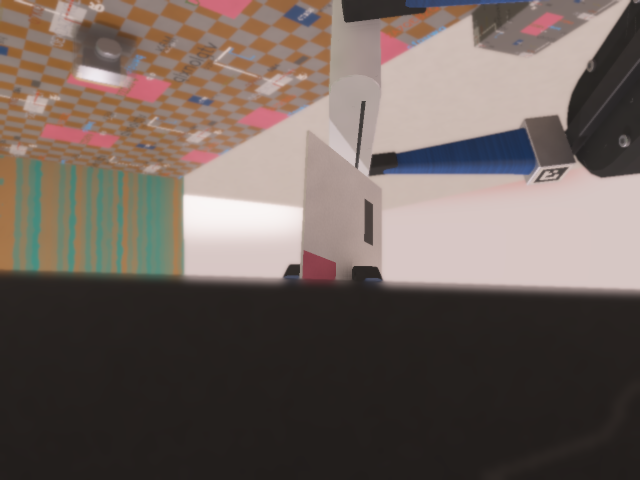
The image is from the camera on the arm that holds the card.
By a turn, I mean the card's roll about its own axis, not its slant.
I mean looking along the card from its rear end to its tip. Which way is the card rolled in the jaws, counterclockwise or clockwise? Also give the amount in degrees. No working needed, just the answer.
Counterclockwise, 30.4°
